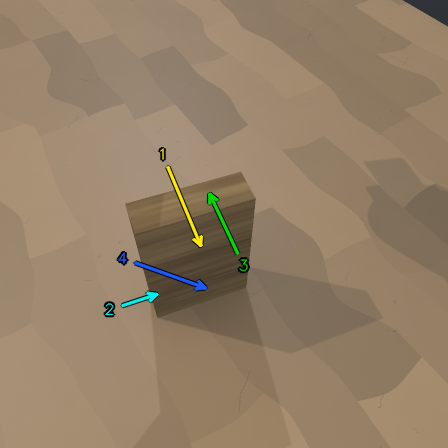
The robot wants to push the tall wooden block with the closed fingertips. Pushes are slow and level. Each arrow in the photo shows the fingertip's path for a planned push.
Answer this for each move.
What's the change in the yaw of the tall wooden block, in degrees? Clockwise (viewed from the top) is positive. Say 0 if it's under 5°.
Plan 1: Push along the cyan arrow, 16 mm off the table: 0
